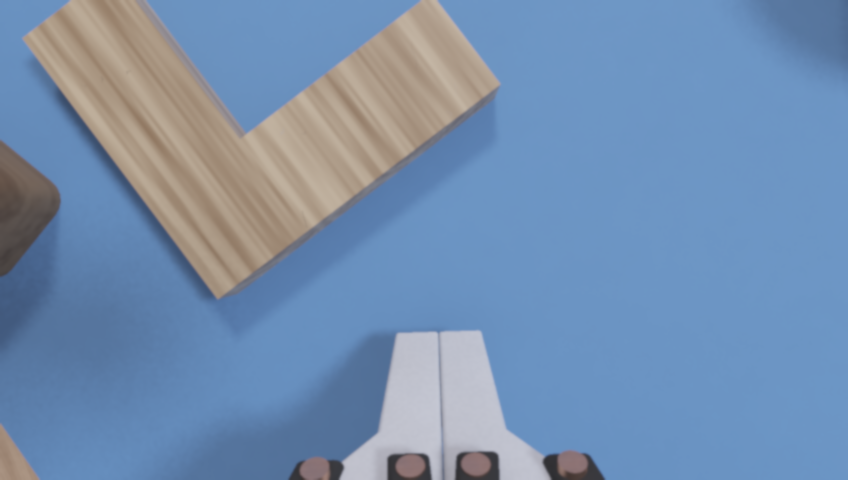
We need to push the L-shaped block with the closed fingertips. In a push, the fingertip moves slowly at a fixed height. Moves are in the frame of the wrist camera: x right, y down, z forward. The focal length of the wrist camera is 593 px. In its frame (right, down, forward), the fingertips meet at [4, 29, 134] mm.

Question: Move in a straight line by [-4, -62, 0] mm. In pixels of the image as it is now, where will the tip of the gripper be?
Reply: [421, 93]

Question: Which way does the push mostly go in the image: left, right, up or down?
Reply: up

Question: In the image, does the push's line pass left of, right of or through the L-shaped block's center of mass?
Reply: Right of it

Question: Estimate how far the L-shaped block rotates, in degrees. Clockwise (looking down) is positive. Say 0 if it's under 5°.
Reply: -24
